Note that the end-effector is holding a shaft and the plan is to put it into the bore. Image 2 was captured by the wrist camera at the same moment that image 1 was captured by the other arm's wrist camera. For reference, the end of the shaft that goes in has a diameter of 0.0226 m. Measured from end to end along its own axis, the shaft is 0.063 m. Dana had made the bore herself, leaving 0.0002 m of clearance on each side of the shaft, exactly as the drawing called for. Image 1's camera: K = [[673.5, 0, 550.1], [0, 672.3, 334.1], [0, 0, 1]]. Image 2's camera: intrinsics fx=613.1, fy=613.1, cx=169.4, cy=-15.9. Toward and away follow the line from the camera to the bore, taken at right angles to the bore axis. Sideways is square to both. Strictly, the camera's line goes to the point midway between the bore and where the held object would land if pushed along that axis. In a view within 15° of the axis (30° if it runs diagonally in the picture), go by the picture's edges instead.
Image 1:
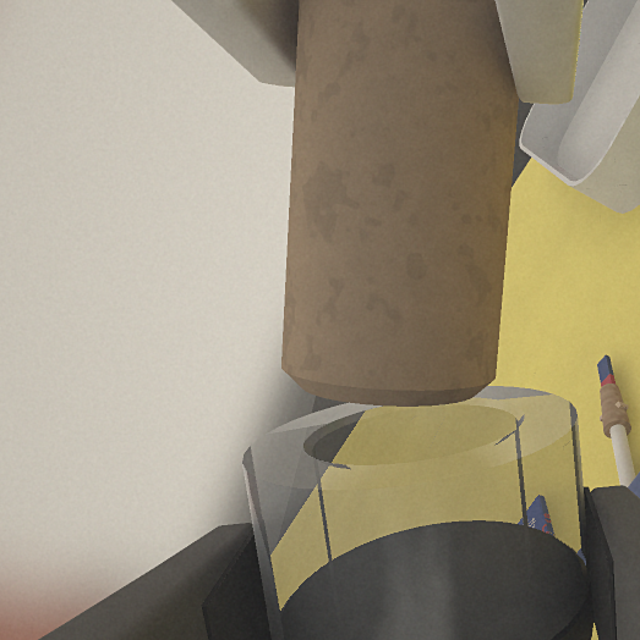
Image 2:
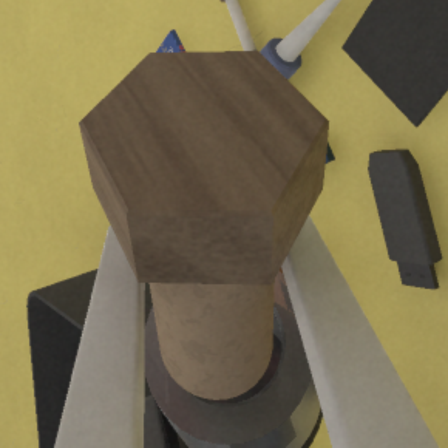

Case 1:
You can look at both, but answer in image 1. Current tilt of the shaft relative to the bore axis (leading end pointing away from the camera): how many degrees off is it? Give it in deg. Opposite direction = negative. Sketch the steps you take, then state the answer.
If it were straight, the shaft would be seen about 78° from end-on
It's seen about 79° from end-on
Its rear end leans 79 - 78 = 1° farther from the camera, so its leading end points closer to the camera
=> -1

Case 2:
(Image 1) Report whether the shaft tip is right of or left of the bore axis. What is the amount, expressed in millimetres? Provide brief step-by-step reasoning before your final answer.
Leading end at [391, 387], bore at [417, 426]
Gap along the axis ≈ 5.2 mm
Pushed straight in, it lands at [396, 433]
Its miss has a component of 20.9 px left
Scale that way ≈ 9.14 px/mm
Offset = 20.9 / 9.14 = 2.3 mm
=> Left, 2.3 mm

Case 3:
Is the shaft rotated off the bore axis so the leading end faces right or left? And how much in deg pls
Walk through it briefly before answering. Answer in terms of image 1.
Leading end at [391, 387]
30 mm back along its center line: [409, 106]
If it were straight, that would be at [355, 102]
The difference has a component of 53.9 px right
At about 9.89 px/mm, that's 53.9 / 9.89 = 5.4 mm
Its rear end leans asin(5.4 / 30) = 10° that way, so its leading end points left
=> Left, 10°

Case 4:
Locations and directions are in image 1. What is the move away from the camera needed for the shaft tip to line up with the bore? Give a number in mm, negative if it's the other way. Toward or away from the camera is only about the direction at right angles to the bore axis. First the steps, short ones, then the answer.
Image 1: leading end at [391, 387], bore at [417, 426]
Image 2: leading end at [215, 342], bore at [226, 339]
Let g be the gap along the axis, d the offset away from image 1's camera, and s the offset to the right in image 1
s ≈ -2.3 mm
In image 1 it looks 4.6 mm out along the axis: 0.96 g + 0.27 d = 4.6
In image 2 it looks 0.4 mm out along the axis: 0.39 g + 0.92 d + 0.05 s = 0.4
Solving: g = 5.3 mm, d = -1.7 mm
=> +1.7
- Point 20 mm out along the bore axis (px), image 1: [395, 250]
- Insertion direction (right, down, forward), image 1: [0.08, 0.98, 0.16]
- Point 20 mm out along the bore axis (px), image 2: [207, 296]
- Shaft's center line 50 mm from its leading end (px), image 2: [205, 179]
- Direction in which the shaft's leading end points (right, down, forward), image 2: [0.07, 0.83, 0.55]
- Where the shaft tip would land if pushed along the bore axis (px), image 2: [220, 352]
